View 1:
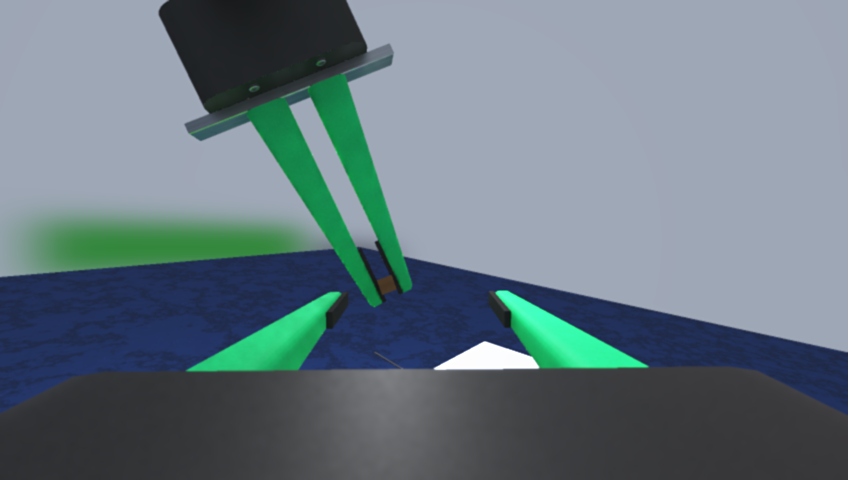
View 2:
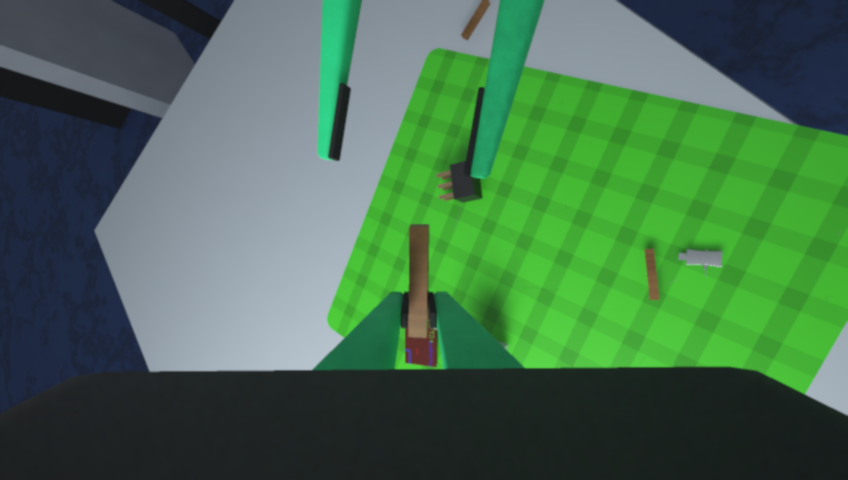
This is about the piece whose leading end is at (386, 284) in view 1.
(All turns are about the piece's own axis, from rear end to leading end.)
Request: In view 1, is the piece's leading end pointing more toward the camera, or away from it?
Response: Toward
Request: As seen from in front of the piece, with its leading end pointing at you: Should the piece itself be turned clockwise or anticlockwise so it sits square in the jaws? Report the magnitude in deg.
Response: Anticlockwise, 5°
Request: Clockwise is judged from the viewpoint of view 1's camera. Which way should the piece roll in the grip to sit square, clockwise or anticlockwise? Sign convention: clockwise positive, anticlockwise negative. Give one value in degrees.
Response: -5
